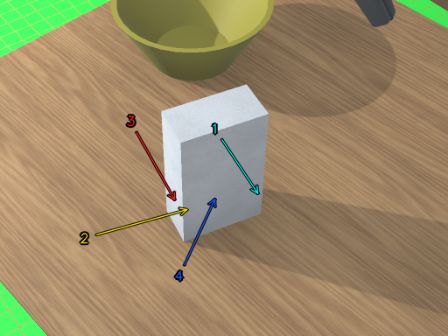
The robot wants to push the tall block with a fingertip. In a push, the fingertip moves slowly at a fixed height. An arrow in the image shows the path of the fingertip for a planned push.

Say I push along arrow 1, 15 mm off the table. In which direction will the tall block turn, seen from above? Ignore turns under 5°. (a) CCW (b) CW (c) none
b
